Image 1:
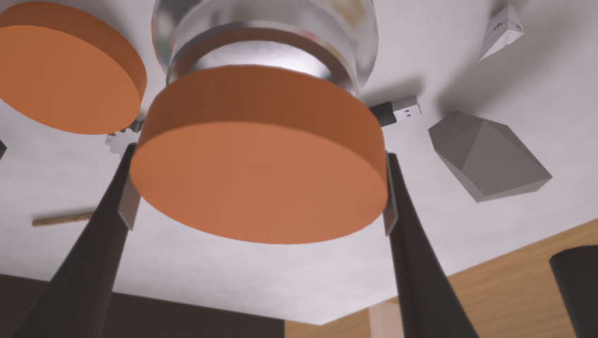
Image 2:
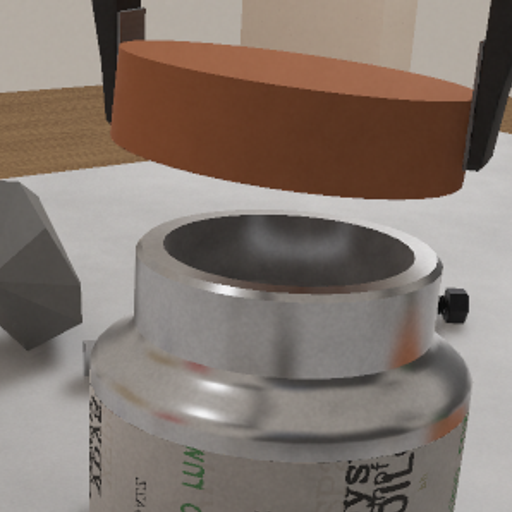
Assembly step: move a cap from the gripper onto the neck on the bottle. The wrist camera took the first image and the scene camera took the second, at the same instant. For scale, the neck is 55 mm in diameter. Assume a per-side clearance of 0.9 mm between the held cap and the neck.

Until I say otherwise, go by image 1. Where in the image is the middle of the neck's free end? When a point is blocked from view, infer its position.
[263, 105]
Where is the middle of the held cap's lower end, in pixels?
[266, 148]
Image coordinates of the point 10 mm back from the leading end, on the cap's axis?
[262, 181]
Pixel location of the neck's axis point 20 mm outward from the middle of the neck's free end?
[259, 161]
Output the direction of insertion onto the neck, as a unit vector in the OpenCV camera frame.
[0.00, -0.82, 0.57]
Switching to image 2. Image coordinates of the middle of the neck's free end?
[288, 247]
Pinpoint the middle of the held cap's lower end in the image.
[285, 157]
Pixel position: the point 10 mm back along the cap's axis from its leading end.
[294, 98]
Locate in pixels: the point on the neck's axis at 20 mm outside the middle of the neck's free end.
[296, 134]
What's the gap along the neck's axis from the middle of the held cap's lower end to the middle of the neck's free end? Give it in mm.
16.0 mm
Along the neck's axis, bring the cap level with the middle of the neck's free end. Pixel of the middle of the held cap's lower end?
[278, 246]
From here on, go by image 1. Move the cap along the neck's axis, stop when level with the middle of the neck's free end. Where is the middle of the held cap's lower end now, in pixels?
[269, 104]
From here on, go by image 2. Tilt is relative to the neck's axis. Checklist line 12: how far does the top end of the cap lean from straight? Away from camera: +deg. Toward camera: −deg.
2°
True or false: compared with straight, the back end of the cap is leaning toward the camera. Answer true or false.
false
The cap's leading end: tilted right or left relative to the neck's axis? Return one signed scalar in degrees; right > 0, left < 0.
-5
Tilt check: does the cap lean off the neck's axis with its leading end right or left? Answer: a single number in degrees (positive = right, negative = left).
-5
